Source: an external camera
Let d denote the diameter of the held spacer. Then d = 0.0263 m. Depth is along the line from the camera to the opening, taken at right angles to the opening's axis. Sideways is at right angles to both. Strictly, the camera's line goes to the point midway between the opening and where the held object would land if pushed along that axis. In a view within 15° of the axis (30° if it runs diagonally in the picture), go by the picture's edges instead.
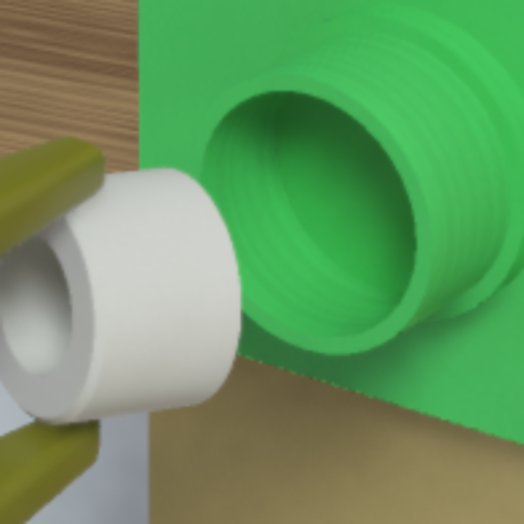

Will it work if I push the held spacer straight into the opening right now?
Not yet. Tilt the held spacer's rear end 18° toward the bottom of the picture and 13° nearer to the camera, pivoting on its leading end. Shift the held spacer 0.15 cm further from the camera. Then guide it straight in.

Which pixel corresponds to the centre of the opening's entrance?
(306, 214)

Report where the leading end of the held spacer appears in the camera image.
(174, 286)

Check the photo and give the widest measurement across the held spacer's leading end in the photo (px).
239 px

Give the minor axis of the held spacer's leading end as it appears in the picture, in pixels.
127 px

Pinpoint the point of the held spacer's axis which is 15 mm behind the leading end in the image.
(57, 301)

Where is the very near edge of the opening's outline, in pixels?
(394, 165)

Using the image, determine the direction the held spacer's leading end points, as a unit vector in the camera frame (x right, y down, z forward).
[0.88, -0.07, 0.46]

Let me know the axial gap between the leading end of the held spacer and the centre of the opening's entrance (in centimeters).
2.71 cm

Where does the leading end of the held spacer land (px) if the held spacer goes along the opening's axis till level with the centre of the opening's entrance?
(313, 208)

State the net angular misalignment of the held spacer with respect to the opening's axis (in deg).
22°
